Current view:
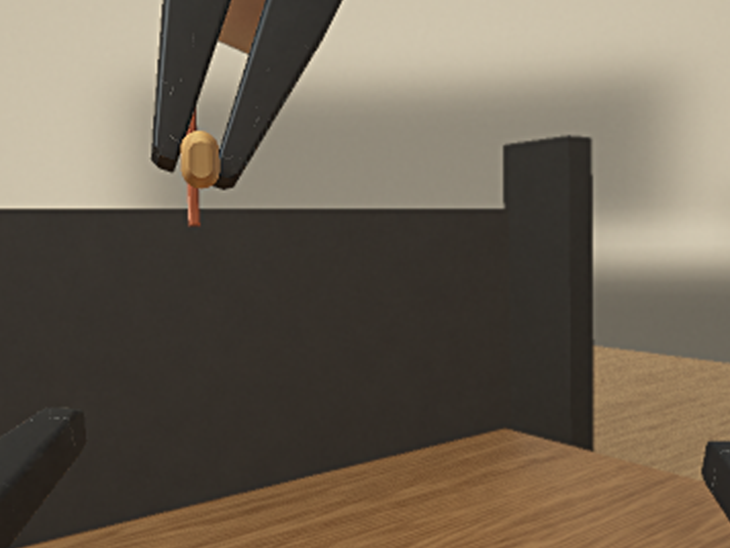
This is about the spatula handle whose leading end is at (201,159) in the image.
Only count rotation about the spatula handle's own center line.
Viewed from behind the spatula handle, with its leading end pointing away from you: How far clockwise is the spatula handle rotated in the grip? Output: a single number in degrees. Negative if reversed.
19.3
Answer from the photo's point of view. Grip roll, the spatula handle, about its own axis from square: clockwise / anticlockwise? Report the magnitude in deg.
19.3° anticlockwise
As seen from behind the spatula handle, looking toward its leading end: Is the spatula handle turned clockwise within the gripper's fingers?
yes
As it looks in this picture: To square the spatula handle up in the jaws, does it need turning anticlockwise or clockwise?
clockwise
